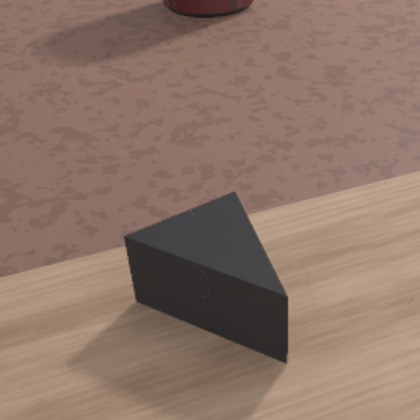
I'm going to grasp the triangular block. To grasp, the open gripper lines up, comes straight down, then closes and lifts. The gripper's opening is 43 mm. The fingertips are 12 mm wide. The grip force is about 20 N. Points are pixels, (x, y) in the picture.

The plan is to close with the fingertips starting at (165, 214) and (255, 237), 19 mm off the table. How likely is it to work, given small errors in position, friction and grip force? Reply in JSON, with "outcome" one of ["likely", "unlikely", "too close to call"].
{"outcome": "too close to call"}
